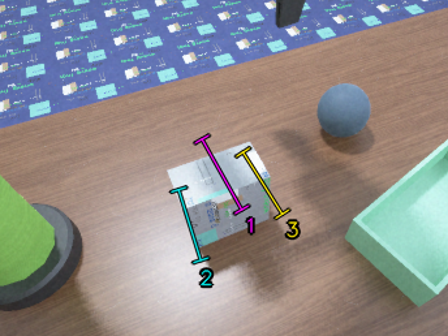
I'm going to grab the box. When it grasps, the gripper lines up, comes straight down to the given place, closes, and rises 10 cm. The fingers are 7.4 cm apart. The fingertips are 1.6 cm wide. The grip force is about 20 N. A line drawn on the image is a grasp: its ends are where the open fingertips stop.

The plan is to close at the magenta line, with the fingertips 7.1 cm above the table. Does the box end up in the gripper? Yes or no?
No
